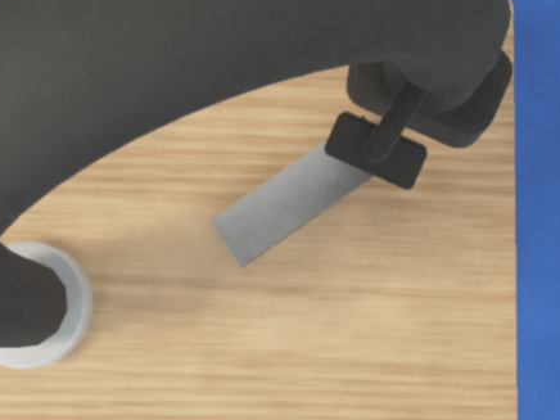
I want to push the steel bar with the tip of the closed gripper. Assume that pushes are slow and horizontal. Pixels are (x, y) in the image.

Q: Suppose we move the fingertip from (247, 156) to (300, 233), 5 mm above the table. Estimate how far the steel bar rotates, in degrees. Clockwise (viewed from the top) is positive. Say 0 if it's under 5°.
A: -42
